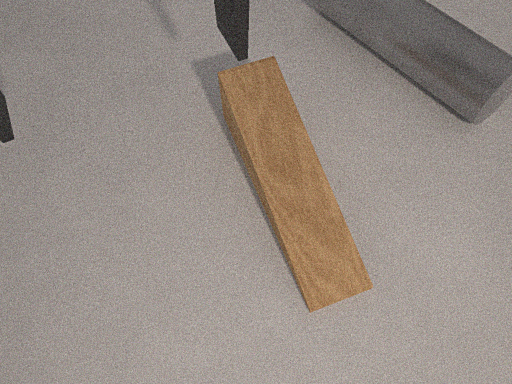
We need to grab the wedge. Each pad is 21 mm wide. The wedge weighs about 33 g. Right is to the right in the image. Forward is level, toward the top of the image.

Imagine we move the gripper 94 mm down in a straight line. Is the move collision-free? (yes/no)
no
